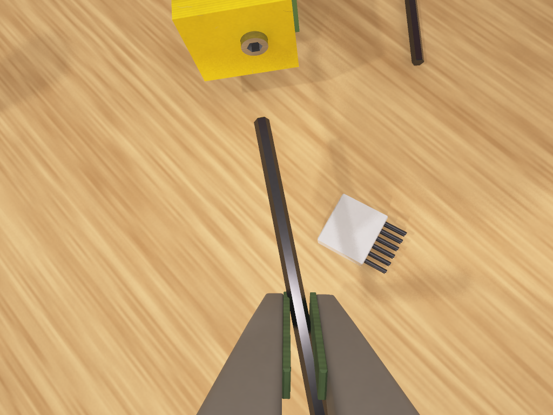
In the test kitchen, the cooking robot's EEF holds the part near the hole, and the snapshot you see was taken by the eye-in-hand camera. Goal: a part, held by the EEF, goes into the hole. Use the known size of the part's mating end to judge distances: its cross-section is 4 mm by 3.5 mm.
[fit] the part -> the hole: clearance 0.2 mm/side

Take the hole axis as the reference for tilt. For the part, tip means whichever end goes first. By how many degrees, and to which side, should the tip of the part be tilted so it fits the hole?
5° to the right
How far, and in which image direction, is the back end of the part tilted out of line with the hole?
5° to the right
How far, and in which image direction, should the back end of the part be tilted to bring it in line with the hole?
5° to the left
